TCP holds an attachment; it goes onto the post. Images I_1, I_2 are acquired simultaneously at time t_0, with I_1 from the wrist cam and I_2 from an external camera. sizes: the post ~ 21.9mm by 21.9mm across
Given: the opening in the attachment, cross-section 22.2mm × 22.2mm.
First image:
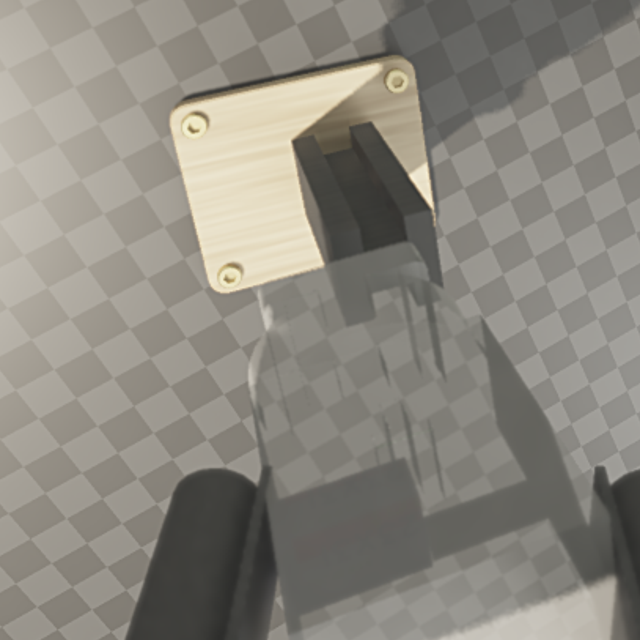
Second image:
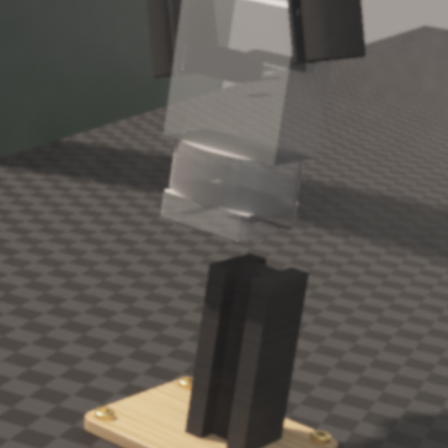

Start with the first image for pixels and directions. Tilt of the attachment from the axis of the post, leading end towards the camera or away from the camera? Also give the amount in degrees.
0°

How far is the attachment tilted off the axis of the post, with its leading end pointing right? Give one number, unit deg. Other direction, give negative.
0

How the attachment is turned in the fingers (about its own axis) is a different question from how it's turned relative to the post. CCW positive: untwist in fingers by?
-9°

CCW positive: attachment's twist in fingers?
+9°

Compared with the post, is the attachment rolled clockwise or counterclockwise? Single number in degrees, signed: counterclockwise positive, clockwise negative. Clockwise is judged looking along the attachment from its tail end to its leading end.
+1

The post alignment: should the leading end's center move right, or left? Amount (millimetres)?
11.9 mm right

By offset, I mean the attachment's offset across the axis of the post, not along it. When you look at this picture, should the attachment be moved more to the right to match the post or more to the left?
right
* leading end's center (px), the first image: (350, 328)
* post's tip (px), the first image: (389, 268)
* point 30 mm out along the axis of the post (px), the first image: (432, 352)
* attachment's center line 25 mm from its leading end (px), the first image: (381, 411)
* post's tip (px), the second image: (259, 268)
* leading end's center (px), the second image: (228, 222)
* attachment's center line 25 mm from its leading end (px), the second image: (240, 142)
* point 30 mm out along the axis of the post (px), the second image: (274, 171)
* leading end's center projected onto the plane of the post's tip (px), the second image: (222, 259)
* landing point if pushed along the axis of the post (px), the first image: (338, 297)
